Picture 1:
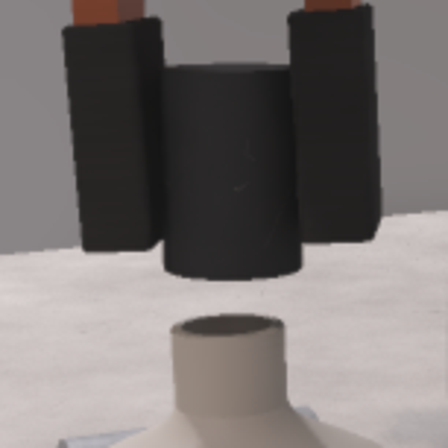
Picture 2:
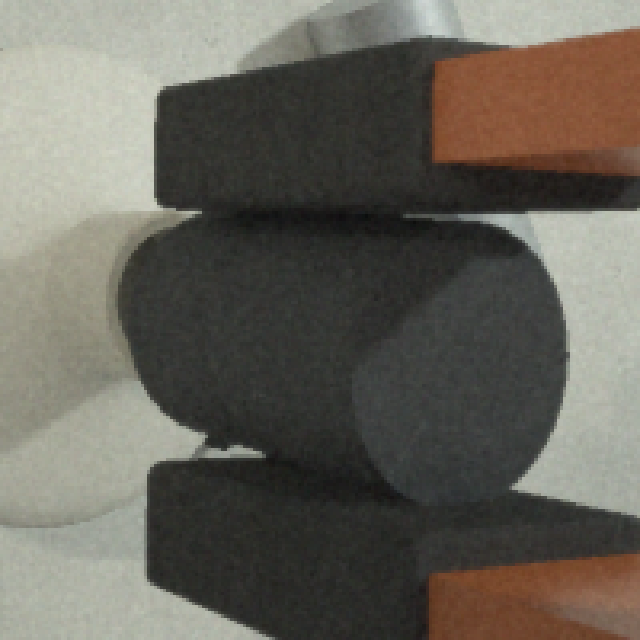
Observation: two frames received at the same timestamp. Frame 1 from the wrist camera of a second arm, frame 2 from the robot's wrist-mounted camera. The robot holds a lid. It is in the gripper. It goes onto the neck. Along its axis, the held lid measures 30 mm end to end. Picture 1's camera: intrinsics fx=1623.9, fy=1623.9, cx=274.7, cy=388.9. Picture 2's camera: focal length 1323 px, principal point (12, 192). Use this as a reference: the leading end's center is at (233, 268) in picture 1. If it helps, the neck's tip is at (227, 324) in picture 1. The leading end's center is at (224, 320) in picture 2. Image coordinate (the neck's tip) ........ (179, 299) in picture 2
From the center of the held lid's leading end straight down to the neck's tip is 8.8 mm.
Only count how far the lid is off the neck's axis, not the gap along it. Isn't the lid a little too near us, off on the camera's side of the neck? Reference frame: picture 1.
Yes
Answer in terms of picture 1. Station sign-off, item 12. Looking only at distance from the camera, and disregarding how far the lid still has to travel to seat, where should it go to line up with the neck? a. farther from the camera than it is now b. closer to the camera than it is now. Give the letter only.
a
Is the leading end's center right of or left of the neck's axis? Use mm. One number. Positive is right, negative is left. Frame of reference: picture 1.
1
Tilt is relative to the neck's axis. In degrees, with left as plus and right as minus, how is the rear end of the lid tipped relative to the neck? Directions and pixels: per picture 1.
-2°
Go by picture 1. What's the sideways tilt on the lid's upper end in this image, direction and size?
Right, 2°
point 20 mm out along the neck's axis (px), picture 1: (220, 193)
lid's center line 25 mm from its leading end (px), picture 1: (231, 99)
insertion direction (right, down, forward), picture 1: [0.04, 0.97, 0.25]
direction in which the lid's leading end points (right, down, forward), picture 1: [0.01, 0.97, 0.25]
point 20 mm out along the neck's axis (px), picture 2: (309, 313)
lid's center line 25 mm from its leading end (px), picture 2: (418, 356)
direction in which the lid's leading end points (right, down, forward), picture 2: [-0.44, -0.02, 0.90]
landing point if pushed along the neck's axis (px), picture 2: (172, 313)
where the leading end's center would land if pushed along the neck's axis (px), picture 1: (236, 325)
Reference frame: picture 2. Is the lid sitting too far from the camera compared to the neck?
No
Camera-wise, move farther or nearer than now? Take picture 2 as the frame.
Farther
